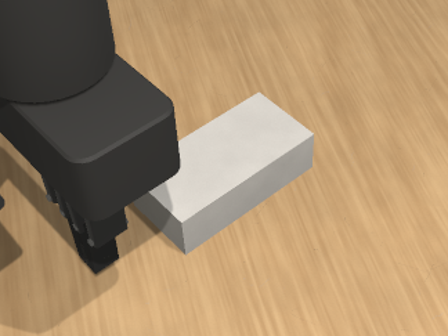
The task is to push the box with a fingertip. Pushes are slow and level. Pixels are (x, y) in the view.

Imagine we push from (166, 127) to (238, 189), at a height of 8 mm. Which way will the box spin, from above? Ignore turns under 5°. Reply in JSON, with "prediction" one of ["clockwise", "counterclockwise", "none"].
{"prediction": "none"}
